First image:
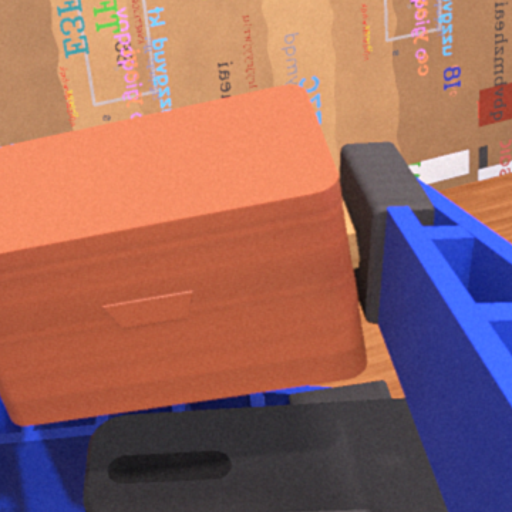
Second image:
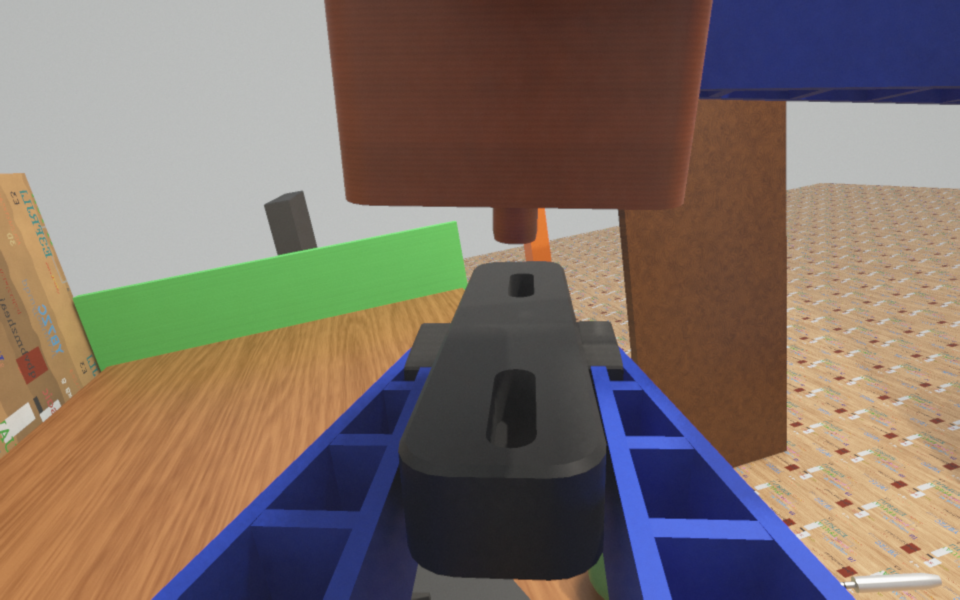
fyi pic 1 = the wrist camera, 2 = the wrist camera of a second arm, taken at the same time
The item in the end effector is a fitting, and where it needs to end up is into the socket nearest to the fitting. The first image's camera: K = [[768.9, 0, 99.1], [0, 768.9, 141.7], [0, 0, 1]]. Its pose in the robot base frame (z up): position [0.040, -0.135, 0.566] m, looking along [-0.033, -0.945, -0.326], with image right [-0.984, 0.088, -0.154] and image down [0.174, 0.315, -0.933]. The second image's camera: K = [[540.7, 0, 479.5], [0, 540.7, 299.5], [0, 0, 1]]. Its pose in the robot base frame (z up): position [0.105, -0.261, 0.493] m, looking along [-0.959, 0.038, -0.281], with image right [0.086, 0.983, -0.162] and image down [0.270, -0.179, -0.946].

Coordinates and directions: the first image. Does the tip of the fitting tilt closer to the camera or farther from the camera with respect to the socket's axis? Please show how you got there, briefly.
Tip at [190, 368]
30 mm back along its center line: [149, 235]
If it were straight, that would be at [170, 227]
The difference has a component of 3.6 px closer to the camera
At about 3.4 px/mm, that's 3.6 / 3.4 = 1.1 mm
Its back end leans asin(1.1 / 30) = 2° that way, so its tip points farther from the camera
Final answer: farther
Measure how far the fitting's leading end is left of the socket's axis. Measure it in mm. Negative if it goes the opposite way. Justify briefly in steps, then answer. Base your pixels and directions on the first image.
Tip at [190, 368], socket at [168, 467]
Gap along the axis ≈ 25.8 mm
Pushed straight in, it lands at [204, 469]
Its miss has a component of 34.7 px right
Scale that way ≈ 5.14 px/mm
Offset = 34.7 / 5.14 = 6.8 mm
Final answer: -6.8
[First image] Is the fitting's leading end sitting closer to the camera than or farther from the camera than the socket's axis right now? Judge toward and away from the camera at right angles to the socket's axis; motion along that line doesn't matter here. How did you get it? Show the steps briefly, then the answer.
The first image: tip at [190, 368], socket at [168, 467]
The second image: tip at [516, 221], socket at [513, 402]
Let g be the gap along the axis, d the offset away from the first image's camera, and s the offset to the right in the first image
s ≈ 6.7 mm
In the first image it looks 15.5 mm out along the axis: 0.65 g + 0.76 d - 0.02 s = 15.5
In the second image it looks 26.1 mm out along the axis: 0.89 g - 0.02 d + 0.46 s = 26.1
Solving: g = 25.8 mm, d = -1.5 mm
Final answer: closer
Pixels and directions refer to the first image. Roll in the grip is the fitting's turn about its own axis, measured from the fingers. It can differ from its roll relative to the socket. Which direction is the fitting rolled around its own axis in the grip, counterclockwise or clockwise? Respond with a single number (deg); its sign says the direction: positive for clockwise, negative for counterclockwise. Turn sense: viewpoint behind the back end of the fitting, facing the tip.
+1
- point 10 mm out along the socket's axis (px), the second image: [511, 339]
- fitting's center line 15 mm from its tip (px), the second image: [519, 113]
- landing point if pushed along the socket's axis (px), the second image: [520, 382]
